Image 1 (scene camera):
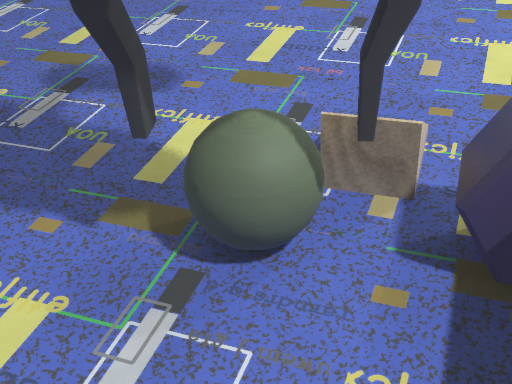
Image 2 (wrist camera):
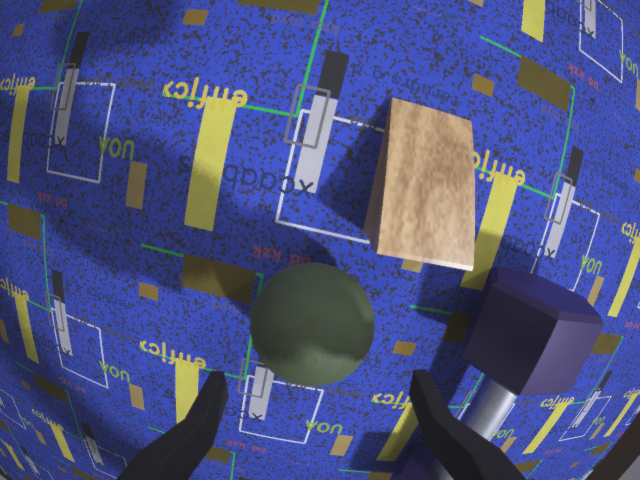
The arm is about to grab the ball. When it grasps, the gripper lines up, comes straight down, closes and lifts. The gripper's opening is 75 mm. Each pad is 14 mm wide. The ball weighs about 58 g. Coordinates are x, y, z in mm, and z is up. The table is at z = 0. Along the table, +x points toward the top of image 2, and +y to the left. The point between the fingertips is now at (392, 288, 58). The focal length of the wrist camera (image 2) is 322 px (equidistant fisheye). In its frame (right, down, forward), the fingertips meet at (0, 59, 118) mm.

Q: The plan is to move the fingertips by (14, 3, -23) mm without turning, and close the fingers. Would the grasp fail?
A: No.

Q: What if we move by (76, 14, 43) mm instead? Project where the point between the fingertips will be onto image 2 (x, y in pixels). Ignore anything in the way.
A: (244, 217)

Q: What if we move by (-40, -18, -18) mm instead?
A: (353, 421)
